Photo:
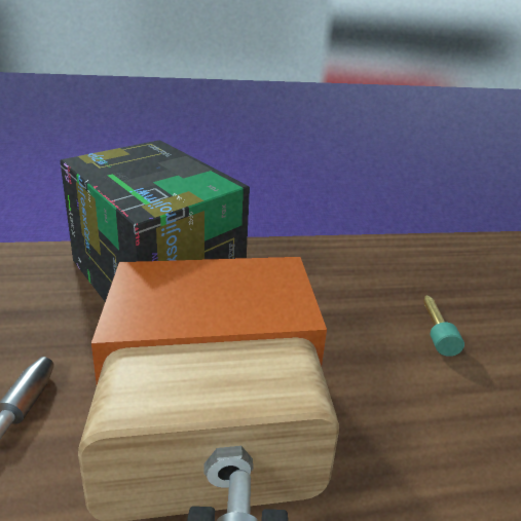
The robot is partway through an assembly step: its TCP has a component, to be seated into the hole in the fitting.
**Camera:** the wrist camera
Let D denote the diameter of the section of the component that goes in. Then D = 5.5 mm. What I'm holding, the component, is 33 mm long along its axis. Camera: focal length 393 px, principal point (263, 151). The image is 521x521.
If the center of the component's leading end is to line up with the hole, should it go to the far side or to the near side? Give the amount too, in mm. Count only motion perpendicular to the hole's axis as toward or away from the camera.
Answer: far side, 1.0 mm

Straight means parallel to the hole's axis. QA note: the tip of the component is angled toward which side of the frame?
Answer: Right

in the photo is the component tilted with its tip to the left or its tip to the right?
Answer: right

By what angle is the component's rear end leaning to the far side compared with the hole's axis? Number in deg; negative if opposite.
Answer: -1

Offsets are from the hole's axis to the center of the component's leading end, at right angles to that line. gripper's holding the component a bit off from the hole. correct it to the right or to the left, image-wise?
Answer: to the left

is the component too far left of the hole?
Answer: no
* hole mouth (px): (229, 473)
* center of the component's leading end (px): (240, 474)
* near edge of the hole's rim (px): (228, 465)
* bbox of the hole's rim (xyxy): [217, 465, 240, 480]
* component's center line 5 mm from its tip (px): (239, 496)
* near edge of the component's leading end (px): (240, 469)
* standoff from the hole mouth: 1.3 mm
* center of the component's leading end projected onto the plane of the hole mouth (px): (240, 468)
